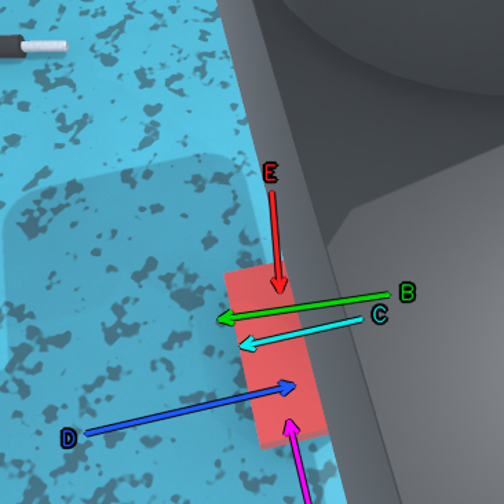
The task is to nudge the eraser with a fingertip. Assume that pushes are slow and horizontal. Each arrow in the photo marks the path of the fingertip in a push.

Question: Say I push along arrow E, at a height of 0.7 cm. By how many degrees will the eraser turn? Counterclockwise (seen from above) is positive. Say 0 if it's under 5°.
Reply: 0
